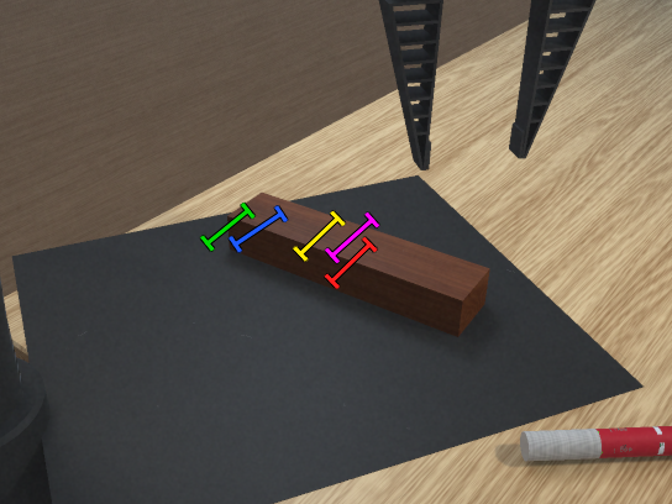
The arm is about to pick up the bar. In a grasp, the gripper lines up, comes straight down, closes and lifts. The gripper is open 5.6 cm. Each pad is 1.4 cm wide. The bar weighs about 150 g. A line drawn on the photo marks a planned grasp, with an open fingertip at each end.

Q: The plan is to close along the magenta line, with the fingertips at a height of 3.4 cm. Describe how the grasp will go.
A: The fingers miss it, and close on air.
